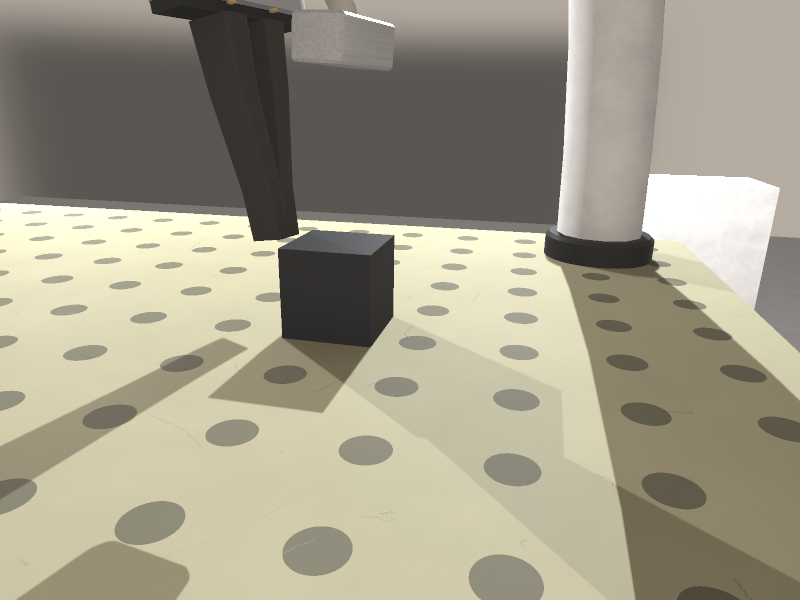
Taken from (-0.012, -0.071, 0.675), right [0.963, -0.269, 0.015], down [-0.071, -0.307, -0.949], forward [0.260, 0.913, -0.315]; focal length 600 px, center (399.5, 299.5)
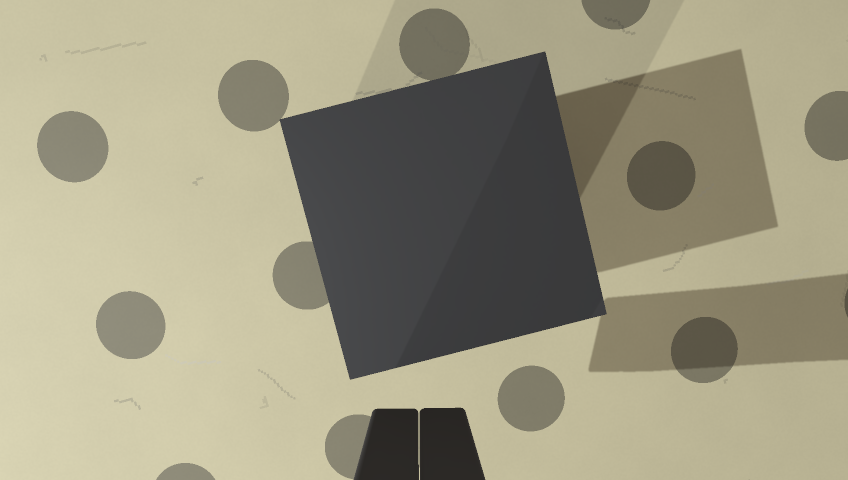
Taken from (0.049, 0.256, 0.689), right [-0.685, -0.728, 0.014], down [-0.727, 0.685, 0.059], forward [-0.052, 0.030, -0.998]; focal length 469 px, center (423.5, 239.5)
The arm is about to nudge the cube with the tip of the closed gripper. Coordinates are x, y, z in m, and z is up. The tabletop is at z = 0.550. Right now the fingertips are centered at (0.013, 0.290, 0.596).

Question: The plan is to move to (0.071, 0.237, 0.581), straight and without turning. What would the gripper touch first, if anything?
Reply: The cube
